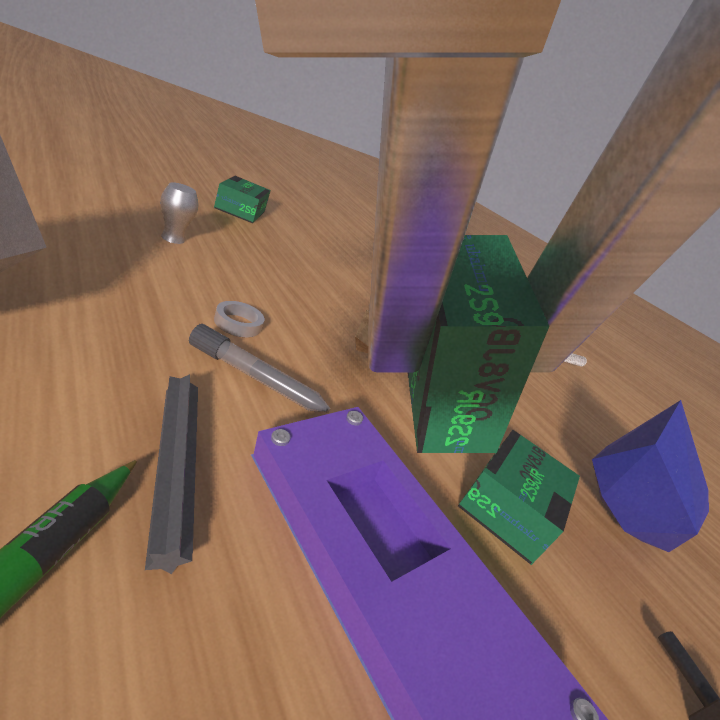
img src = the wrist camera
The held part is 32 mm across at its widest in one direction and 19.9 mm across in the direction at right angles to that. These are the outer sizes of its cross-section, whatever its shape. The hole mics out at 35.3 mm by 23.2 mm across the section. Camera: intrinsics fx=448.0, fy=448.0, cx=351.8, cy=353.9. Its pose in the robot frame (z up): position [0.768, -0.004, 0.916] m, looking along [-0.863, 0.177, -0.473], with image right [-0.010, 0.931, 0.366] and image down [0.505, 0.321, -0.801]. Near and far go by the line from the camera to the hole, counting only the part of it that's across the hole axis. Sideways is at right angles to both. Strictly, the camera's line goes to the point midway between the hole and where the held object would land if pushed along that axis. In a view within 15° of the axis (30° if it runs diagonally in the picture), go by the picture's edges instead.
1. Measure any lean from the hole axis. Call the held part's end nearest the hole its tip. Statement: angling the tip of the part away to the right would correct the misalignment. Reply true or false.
false

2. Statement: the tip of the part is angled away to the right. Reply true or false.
true

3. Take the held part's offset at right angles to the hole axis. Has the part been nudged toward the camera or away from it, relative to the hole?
Away from it

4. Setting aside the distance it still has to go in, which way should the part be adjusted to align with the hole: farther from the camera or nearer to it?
Nearer

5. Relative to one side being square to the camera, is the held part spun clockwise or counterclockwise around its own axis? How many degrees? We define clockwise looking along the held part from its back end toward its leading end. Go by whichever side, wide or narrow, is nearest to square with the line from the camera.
Counterclockwise, 19 degrees

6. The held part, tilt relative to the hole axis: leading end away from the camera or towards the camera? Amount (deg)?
Away, 16 degrees

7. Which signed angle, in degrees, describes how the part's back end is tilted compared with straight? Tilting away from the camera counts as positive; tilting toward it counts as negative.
-16°

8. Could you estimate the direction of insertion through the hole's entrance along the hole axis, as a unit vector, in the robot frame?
[-0.07, 0.11, -0.99]

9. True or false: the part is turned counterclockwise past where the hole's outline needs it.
False

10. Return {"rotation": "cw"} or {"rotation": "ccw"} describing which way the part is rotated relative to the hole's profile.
{"rotation": "cw"}

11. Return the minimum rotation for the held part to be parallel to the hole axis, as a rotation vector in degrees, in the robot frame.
[-15, -11, 0]

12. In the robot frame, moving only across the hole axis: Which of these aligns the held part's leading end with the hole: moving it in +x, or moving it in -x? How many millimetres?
+x, 10 mm
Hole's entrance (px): (386, 513)
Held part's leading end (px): (447, 402)
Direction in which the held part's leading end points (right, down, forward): [0.00, 0.70, 0.71]
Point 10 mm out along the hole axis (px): (397, 493)
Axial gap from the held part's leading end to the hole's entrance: 39 mm
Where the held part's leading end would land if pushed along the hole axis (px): (401, 490)
